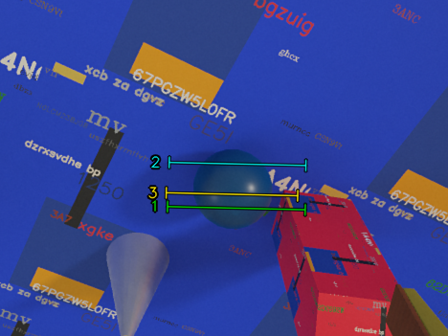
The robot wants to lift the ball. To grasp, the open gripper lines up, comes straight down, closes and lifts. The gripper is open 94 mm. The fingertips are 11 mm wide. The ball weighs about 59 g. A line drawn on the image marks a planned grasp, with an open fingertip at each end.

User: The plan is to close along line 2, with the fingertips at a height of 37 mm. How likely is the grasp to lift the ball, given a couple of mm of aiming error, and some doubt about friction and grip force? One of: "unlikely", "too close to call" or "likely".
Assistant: unlikely
